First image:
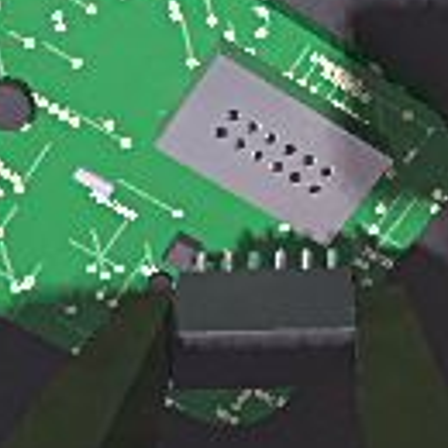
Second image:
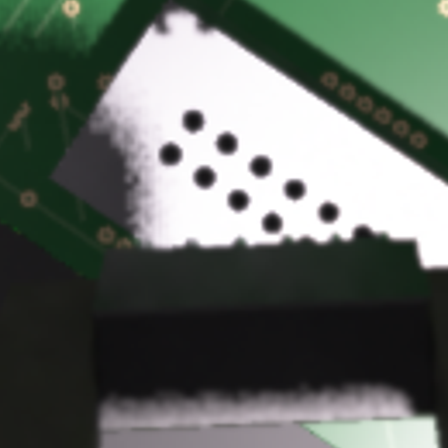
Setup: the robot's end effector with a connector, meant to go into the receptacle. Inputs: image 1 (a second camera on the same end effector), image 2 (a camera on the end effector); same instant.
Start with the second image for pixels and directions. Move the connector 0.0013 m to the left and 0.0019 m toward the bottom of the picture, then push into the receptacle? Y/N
No. Tilt the connector's rear end 2.8 degrees to the left, pivoting on its leading end. Turn it 36.1 degrees clockwise, as seen from its rear end. Then make that move, and guide it straight in.

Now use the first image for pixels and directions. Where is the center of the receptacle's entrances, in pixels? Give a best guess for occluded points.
x=274, y=153

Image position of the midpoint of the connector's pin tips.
x=268, y=266

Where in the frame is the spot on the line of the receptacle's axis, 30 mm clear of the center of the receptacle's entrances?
x=278, y=252

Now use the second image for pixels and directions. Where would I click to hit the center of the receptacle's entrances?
x=266, y=195

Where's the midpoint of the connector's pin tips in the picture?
x=264, y=266

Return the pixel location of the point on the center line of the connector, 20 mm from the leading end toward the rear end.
x=264, y=355

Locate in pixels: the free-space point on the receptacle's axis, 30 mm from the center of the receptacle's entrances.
x=247, y=290

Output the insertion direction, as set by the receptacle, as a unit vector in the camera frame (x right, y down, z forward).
[0.04, 0.00, 1.00]

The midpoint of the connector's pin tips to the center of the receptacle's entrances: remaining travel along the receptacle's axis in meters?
0.0305 m

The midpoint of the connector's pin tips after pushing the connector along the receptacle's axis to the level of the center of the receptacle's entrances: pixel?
x=281, y=173

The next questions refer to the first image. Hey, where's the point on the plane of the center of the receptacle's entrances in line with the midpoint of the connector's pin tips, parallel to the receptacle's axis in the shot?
x=266, y=164
